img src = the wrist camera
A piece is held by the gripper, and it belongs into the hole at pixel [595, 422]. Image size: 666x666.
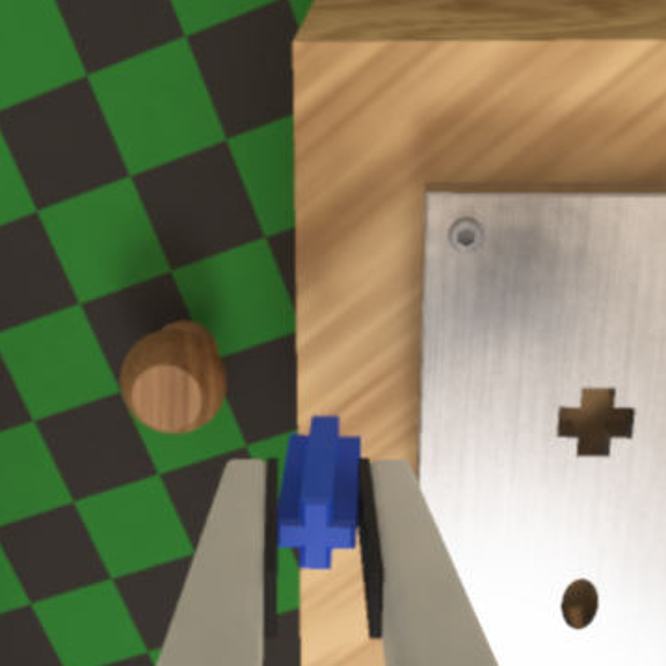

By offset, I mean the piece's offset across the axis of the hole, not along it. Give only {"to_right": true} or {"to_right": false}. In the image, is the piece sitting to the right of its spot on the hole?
{"to_right": false}
